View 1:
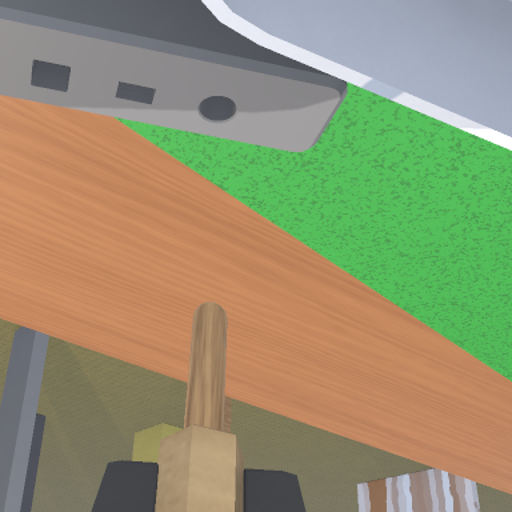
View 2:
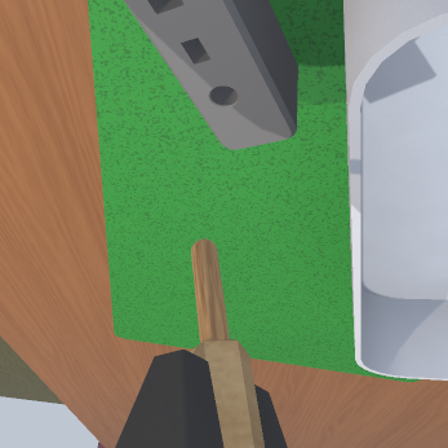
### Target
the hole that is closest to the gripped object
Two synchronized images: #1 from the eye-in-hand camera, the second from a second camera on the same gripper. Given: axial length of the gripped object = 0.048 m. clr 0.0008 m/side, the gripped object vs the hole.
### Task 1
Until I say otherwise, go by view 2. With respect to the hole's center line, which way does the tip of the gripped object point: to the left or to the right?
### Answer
Left

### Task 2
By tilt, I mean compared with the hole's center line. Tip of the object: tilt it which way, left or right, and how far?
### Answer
11° to the right

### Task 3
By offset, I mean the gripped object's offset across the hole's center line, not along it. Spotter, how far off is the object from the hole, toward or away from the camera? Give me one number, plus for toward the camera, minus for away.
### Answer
-1 mm

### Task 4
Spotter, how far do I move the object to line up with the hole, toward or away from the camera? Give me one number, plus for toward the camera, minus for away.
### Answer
+1 mm

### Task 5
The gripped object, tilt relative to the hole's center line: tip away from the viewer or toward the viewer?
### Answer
Away

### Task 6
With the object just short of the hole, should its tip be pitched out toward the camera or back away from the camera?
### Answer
Out toward the camera
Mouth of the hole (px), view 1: (217, 109)
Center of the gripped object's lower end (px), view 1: (210, 306)
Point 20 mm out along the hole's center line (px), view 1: (214, 191)
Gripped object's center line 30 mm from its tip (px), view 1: (201, 467)
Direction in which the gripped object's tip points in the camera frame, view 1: [0.10, -0.66, 0.75]
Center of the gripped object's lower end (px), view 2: (203, 242)
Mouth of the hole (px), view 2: (223, 96)
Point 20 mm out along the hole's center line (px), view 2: (216, 157)
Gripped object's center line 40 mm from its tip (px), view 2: (225, 424)
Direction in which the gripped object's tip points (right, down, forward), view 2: [-0.07, -0.70, 0.71]
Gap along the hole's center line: 43 mm
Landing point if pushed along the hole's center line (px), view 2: (220, 98)
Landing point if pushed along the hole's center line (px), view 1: (218, 113)
